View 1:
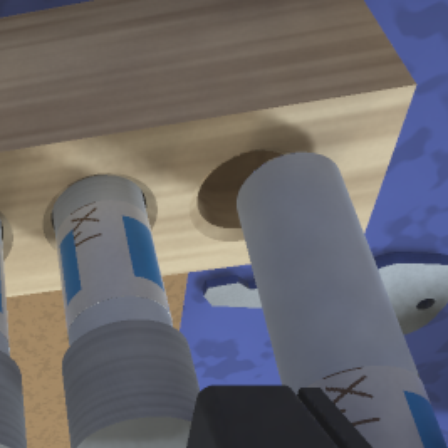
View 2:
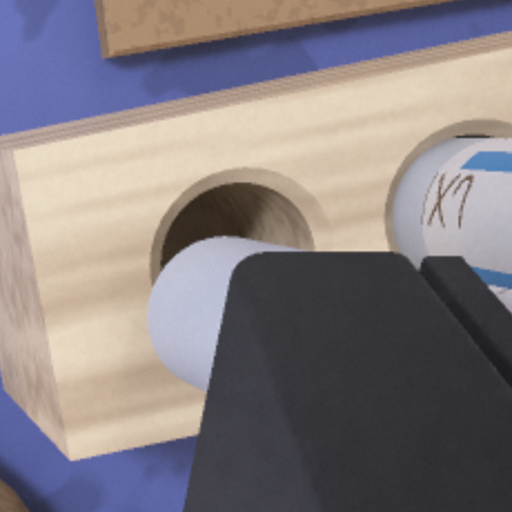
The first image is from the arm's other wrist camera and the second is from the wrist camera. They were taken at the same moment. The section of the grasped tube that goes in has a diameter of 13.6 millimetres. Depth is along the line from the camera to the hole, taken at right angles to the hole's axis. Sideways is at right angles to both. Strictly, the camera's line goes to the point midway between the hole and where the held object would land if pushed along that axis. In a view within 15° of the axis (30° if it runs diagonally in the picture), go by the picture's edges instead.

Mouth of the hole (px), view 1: [249, 197]
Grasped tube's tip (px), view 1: [286, 189]
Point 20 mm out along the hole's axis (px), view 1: [285, 300]
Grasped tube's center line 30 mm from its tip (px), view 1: [340, 360]
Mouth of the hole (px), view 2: [243, 262]
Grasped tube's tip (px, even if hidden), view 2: [218, 312]
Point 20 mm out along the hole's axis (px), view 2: [336, 288]
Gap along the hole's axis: 3.0 mm
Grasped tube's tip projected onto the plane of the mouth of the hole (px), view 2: [207, 307]
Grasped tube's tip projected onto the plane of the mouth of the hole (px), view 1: [280, 174]
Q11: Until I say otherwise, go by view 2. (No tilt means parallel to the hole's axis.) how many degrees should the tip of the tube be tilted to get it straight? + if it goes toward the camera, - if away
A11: -3°
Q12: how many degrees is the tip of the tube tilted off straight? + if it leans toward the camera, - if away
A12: +3°
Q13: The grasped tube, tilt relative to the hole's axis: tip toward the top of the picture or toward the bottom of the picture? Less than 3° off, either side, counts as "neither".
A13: neither
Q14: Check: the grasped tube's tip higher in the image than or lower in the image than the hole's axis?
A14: Lower
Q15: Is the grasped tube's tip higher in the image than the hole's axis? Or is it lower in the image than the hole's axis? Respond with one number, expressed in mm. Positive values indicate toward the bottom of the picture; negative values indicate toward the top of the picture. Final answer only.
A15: 4.9
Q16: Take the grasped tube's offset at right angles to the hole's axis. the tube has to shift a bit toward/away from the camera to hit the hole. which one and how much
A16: away, 1.6 mm
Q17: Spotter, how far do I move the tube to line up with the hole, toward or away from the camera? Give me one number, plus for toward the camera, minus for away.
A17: -1.6 mm
